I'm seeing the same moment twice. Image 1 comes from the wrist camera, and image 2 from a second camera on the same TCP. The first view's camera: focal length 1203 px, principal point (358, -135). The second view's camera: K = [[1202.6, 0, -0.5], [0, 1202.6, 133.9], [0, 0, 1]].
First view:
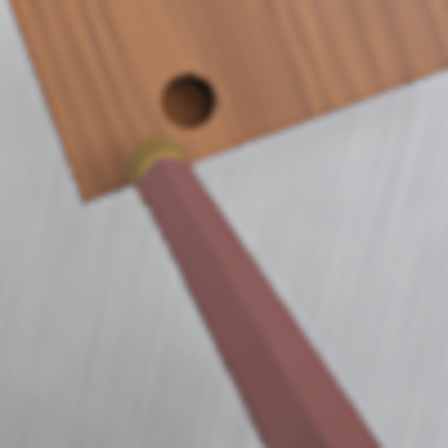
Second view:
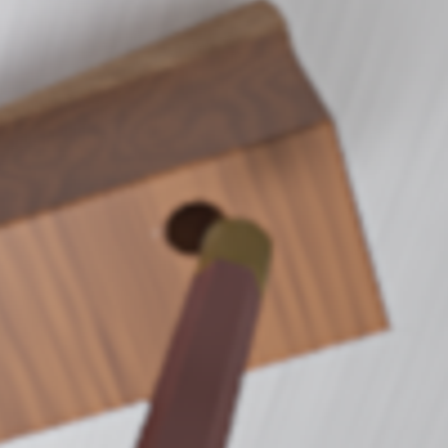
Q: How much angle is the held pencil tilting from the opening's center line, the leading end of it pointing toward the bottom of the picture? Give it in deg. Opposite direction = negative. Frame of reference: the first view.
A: -1
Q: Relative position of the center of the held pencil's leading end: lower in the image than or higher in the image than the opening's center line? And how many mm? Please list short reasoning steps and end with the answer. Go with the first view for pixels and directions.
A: Leading end at (155, 163), opening at (188, 101)
Gap along the axis ≈ 19.0 mm
Pushed straight in, it lands at (171, 140)
Its miss has a component of 38.9 px toward the bottom of the picture
Scale that way ≈ 4.88 px/mm
Offset = 38.9 / 4.88 = 8.0 mm
So: 8.0 mm lower
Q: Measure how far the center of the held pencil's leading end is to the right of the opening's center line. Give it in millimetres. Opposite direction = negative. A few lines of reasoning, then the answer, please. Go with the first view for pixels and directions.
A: Leading end at (155, 163), opening at (188, 101)
Gap along the axis ≈ 19.0 mm
Pushed straight in, it lands at (171, 140)
Its miss has a component of 17.5 px left
Scale that way ≈ 4.88 px/mm
Offset = 17.5 / 4.88 = 3.6 mm
So: -3.6
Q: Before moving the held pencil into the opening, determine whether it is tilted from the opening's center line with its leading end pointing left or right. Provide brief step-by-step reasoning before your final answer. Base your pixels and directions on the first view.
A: Leading end at (155, 163)
50 mm back along its center line: (205, 249)
If it were straight, that would be at (98, 247)
The difference has a component of 104.1 px right
At about 6.73 px/mm, that's 104.1 / 6.73 = 15.5 mm
Its rear end leans asin(15.5 / 50) = 18° that way, so its leading end points left
So: Left
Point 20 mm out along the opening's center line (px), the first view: (173, 122)
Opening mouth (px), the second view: (196, 229)
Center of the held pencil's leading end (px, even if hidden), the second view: (240, 245)
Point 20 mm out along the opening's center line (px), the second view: (214, 290)
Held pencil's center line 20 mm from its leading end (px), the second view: (221, 309)
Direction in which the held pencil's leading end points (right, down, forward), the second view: [0.31, -0.39, 0.87]
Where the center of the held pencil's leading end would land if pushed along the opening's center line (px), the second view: (220, 189)
